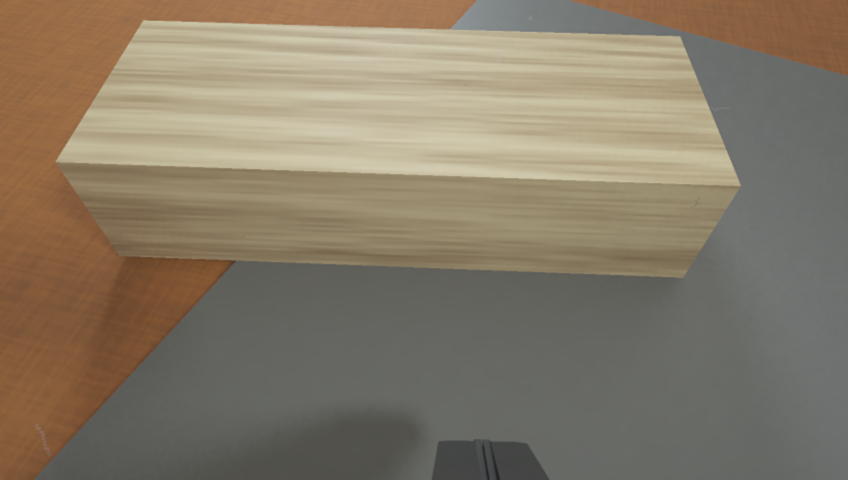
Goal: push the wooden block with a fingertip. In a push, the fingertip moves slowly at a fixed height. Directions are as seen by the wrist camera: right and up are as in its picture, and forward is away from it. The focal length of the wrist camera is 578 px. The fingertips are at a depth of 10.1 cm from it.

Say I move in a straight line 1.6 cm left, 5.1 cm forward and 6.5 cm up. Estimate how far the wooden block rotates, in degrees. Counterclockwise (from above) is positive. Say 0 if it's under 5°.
0

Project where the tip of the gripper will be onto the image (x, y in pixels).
[400, 133]

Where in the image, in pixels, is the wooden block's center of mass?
[403, 144]

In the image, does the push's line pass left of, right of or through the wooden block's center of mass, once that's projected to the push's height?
Through it
